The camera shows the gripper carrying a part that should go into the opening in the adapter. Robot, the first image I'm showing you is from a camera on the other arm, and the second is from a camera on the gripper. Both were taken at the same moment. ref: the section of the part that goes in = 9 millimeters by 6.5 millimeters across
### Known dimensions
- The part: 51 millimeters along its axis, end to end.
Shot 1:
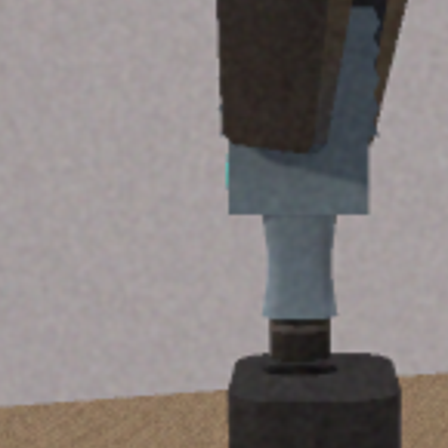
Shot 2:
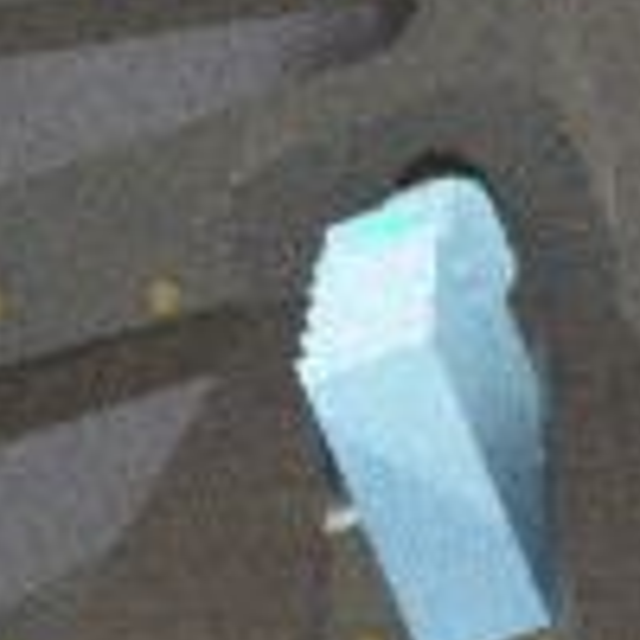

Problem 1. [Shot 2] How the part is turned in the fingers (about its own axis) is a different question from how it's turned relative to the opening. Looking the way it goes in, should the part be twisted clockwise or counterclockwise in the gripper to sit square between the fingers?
It should be twisted clockwise in the gripper.
